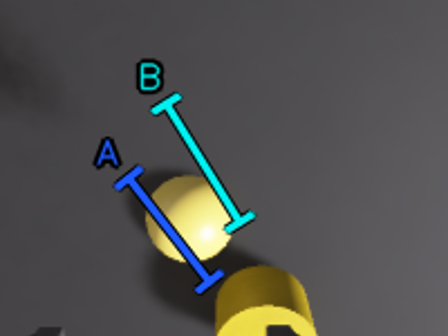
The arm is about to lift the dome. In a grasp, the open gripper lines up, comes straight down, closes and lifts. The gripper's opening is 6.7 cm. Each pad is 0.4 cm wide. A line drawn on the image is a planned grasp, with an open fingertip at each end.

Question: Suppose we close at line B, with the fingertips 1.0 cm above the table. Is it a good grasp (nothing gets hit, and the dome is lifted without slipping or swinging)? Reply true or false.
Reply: false
